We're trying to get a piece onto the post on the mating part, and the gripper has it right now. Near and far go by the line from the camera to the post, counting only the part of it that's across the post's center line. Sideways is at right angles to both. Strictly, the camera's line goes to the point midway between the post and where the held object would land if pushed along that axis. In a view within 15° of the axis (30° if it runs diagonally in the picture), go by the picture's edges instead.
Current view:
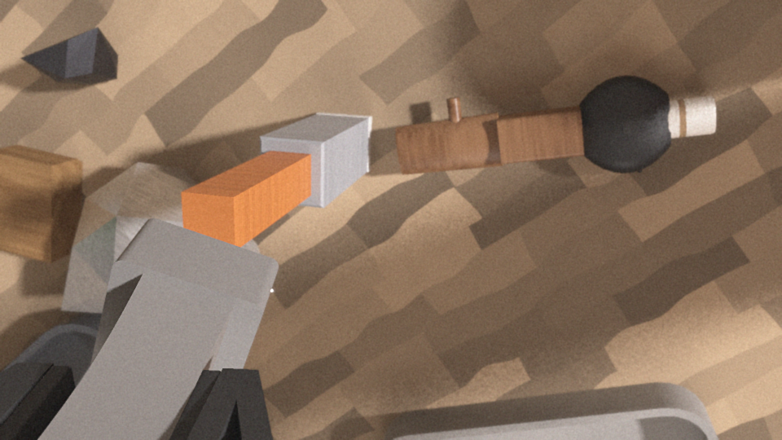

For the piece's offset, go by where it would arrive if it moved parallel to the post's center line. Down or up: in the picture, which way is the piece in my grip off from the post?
down

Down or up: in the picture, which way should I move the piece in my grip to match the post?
up

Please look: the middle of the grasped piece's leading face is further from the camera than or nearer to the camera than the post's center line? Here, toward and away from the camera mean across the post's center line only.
Nearer

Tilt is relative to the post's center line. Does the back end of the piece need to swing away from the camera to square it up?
Yes

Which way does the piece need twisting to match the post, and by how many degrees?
Counterclockwise, 20°

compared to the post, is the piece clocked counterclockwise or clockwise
clockwise

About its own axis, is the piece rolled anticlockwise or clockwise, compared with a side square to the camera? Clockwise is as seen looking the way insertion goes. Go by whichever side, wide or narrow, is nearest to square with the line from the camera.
Anticlockwise

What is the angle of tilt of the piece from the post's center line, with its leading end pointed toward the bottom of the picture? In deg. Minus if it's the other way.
-15

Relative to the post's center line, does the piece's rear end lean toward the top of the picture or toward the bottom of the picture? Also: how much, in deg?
15° down

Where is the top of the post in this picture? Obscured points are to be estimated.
(208, 221)

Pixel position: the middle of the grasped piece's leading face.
(199, 290)

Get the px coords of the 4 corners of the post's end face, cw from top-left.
(181, 192), (233, 197), (235, 251), (184, 245)

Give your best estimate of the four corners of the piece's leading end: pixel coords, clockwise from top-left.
(147, 214), (281, 260), (245, 358), (122, 319)

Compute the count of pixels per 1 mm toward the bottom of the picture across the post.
5.8

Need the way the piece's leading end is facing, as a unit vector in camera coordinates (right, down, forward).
[0.03, -0.47, 0.88]

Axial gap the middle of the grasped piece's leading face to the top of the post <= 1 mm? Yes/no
No

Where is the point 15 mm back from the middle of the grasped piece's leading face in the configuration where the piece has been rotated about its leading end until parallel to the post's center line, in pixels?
(142, 334)
